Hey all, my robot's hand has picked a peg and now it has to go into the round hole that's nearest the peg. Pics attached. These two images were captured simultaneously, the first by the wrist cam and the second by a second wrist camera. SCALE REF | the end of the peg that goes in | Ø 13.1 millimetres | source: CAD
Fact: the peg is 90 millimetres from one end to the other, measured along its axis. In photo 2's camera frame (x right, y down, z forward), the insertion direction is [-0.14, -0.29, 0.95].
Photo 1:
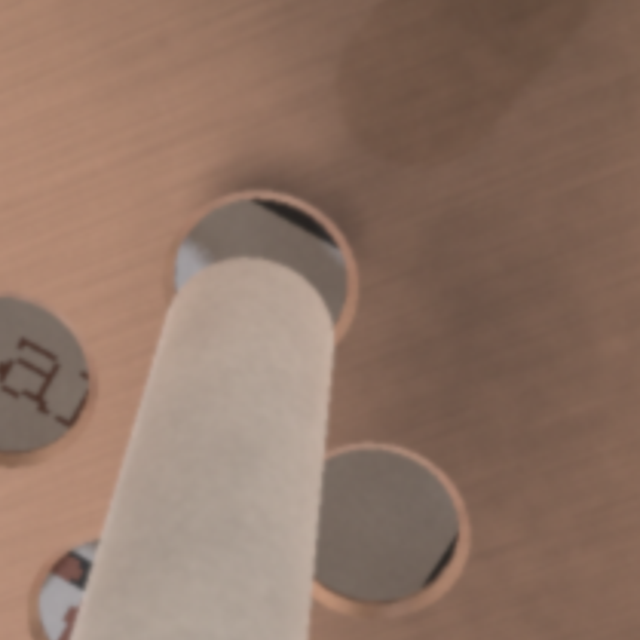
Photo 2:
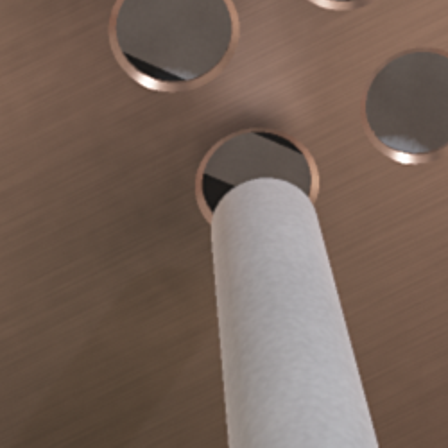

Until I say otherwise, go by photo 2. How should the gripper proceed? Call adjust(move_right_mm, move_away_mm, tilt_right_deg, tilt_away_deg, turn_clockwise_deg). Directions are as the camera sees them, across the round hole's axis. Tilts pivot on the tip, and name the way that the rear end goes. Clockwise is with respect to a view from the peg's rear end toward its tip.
adjust(0.0, -0.3, 0, 0, 0)

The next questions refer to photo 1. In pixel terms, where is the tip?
[249, 337]

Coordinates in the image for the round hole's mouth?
[259, 284]

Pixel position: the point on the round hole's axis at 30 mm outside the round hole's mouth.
[229, 439]

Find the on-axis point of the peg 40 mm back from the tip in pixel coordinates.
[198, 599]

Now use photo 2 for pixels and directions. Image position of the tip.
[264, 227]

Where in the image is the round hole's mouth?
[257, 185]

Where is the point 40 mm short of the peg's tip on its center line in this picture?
[296, 411]

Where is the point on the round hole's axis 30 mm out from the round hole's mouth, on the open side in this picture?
[277, 295]

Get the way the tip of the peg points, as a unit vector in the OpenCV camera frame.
[-0.14, -0.28, 0.95]

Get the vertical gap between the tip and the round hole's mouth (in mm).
12 mm

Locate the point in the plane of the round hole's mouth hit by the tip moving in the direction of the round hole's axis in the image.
[257, 187]

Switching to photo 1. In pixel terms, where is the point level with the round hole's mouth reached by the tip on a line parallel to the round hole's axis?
[260, 281]
